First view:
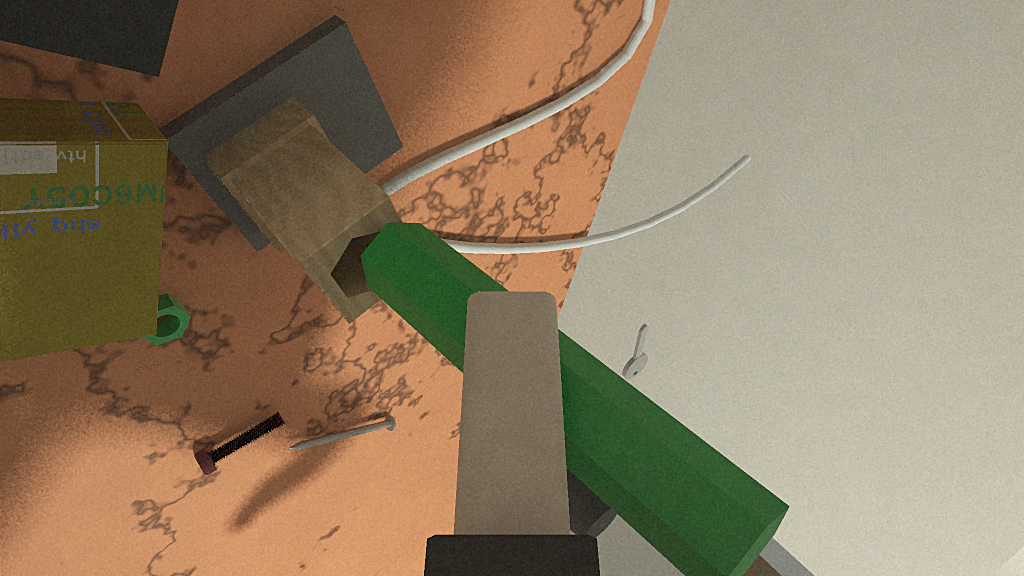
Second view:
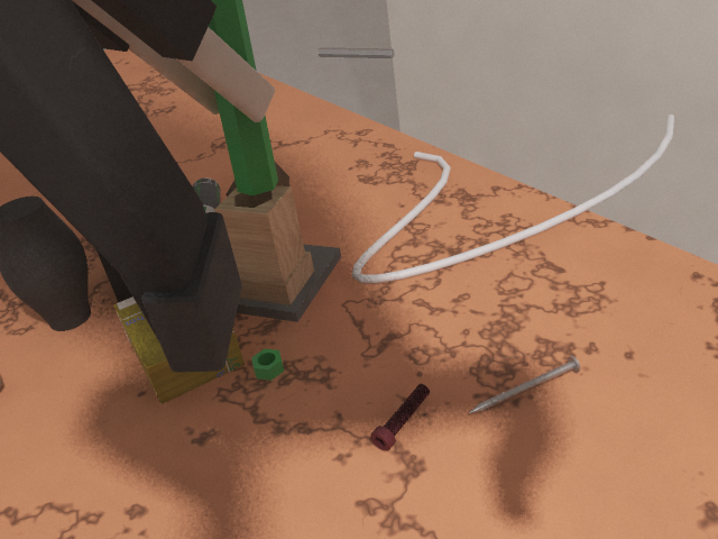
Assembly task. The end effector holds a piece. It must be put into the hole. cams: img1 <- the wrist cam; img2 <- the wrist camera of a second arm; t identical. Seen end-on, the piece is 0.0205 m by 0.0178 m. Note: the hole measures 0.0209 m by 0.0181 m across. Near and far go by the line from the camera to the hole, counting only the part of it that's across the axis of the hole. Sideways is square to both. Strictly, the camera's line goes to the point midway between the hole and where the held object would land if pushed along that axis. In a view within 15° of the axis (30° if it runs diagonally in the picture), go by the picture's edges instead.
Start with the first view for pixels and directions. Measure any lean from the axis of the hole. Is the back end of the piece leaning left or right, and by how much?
Right, 3.8°
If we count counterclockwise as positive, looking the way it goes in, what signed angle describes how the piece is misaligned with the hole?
-14.8°
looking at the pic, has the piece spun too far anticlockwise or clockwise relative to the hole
clockwise
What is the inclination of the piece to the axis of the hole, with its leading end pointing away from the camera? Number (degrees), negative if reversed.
0.3
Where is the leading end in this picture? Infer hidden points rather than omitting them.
(393, 254)
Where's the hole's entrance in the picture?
(368, 263)
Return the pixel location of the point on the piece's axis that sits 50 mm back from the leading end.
(531, 369)
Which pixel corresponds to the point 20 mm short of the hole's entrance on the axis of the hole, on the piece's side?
(412, 310)
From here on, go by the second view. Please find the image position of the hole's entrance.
(253, 197)
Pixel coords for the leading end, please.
(258, 186)
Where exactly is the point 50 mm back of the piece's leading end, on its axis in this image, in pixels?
(236, 83)
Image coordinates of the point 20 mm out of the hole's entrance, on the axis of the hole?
(243, 159)
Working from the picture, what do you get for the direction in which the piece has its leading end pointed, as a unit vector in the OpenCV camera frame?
[0.12, 0.85, 0.52]
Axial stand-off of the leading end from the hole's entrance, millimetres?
2.6 mm
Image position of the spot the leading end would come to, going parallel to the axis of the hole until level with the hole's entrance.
(259, 191)
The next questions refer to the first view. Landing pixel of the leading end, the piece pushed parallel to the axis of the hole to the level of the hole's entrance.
(388, 249)
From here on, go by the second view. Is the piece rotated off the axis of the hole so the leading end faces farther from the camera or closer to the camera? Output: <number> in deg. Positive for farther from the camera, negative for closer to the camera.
-3.6
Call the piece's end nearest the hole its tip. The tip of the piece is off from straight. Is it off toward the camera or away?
toward
